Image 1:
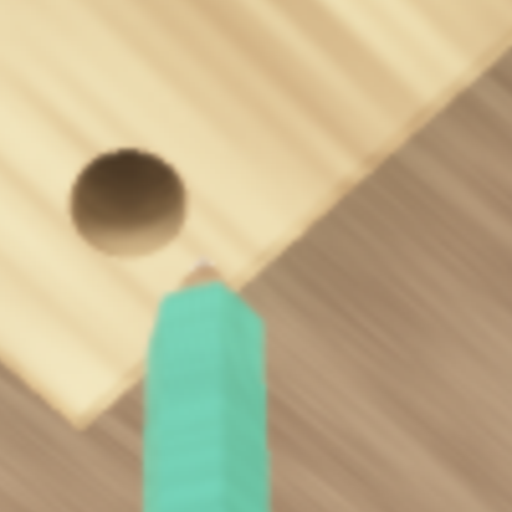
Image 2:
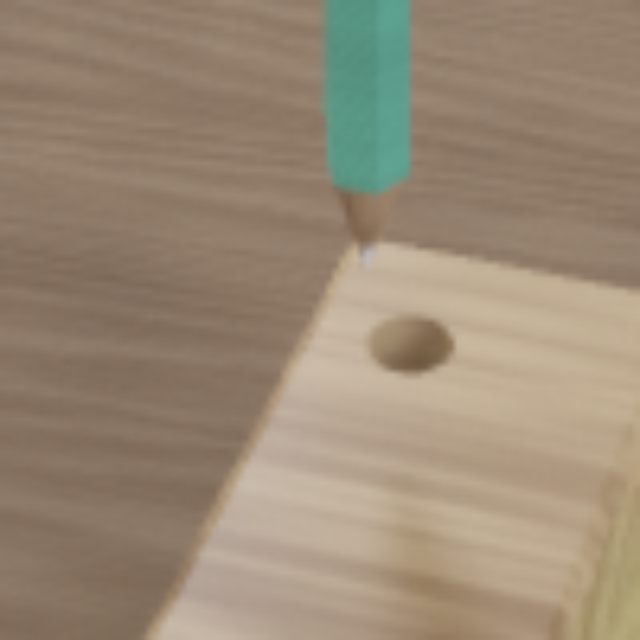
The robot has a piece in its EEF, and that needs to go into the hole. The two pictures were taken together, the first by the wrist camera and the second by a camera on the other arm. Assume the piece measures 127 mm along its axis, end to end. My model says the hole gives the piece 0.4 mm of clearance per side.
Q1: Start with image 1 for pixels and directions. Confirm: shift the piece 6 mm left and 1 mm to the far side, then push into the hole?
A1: Yes. It's already straight, so go ahead.
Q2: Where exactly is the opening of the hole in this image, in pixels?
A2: (128, 204)
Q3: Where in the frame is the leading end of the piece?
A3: (204, 263)
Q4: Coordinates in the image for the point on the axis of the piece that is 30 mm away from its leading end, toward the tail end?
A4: (205, 458)
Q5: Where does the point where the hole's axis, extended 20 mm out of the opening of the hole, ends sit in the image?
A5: (123, 318)
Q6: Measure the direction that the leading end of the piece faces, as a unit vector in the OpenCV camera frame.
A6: [0.01, -0.51, 0.86]
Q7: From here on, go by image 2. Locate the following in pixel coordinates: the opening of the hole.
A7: (410, 344)
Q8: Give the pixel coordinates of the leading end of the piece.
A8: (366, 263)
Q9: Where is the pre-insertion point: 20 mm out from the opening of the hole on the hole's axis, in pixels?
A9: (412, 186)
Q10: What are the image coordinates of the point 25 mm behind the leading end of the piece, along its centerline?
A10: (366, 47)
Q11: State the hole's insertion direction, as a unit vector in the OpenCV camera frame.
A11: [0.00, 0.69, 0.72]
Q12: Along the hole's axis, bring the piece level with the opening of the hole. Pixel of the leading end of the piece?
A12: (367, 369)
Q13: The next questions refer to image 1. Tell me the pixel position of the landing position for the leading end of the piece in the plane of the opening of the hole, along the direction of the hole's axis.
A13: (203, 187)
